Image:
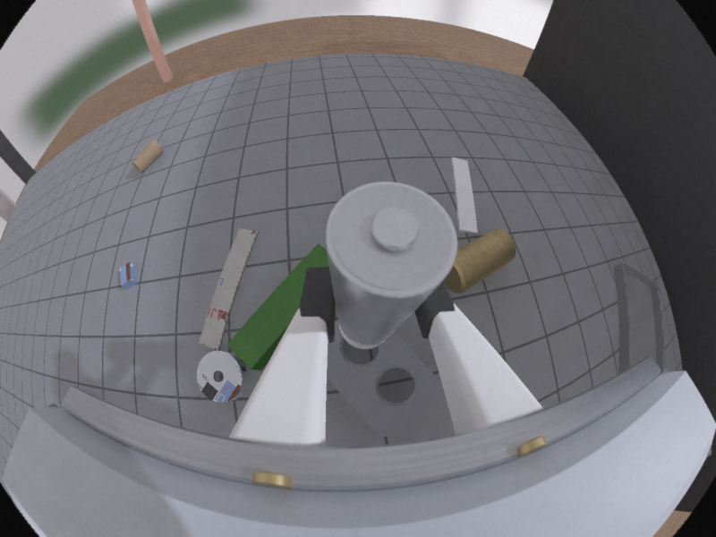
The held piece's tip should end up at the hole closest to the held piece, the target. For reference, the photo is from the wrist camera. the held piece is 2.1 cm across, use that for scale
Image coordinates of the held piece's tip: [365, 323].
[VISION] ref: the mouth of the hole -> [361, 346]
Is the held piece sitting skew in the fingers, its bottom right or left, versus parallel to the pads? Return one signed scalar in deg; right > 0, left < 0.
0

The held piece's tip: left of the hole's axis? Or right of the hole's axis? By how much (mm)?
left, 1 mm

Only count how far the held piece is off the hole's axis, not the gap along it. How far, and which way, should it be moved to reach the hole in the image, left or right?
1 mm right

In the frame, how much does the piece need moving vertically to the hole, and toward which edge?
2 mm, toward the bottom edge

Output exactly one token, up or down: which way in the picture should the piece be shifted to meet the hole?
down
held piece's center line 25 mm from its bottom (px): [370, 307]
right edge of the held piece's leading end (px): [390, 323]
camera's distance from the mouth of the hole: 16.6 cm
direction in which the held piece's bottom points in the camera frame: [-0.03, 0.41, 0.91]
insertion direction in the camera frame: [-0.03, 0.41, 0.91]

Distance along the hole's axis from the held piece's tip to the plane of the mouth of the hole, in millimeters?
Unclear when looking along the axis: probably 50 to 68 mm. A look from the side would settle it.
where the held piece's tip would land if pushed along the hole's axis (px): [359, 342]
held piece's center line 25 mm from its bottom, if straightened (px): [370, 307]
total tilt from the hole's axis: 0 degrees
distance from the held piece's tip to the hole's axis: 3 mm
